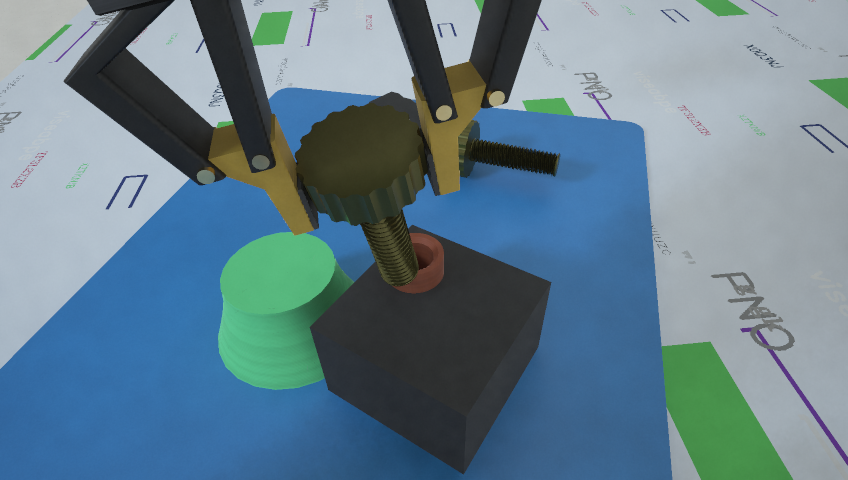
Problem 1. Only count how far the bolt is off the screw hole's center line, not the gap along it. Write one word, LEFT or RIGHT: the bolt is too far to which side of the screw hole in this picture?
LEFT
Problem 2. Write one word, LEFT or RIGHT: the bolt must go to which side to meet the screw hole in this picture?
RIGHT
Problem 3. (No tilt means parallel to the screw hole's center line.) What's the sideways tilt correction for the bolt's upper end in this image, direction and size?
Right, 7°
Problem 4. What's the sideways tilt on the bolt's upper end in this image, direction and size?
Left, 7°
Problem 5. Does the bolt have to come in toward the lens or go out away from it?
out
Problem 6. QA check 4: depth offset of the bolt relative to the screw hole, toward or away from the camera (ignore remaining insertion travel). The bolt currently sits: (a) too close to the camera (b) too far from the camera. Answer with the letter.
a
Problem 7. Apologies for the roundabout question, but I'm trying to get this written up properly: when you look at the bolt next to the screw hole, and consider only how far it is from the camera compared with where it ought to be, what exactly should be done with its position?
Move it farther from the camera
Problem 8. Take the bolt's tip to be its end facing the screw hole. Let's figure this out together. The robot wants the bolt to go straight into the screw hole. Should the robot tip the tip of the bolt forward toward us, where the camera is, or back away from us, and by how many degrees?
Forward toward us, 12 degrees.
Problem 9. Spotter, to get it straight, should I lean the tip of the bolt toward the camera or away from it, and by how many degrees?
Toward the camera, 12°
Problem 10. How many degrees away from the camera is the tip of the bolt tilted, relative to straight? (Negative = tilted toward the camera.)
12°
